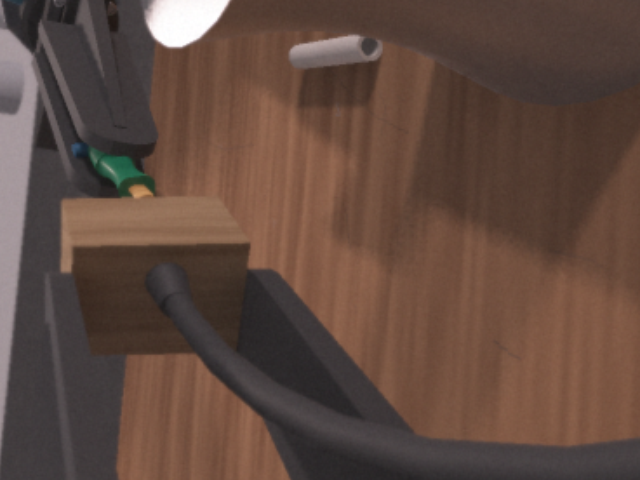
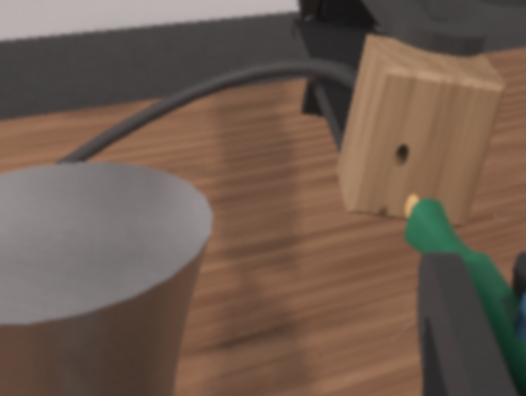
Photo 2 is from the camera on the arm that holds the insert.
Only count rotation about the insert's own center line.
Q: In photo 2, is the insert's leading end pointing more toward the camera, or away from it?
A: away
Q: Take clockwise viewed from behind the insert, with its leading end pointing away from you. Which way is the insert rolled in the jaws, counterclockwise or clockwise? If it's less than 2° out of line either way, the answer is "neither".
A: clockwise
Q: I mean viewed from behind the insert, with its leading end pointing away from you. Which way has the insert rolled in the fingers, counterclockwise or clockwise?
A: clockwise
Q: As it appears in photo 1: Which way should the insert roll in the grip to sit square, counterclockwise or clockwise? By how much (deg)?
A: clockwise, 15°
